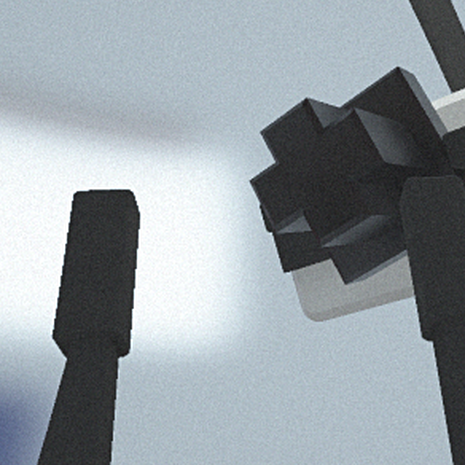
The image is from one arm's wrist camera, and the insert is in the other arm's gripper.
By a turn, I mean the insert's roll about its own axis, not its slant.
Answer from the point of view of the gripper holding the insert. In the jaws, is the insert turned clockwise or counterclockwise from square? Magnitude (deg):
Clockwise, 13°
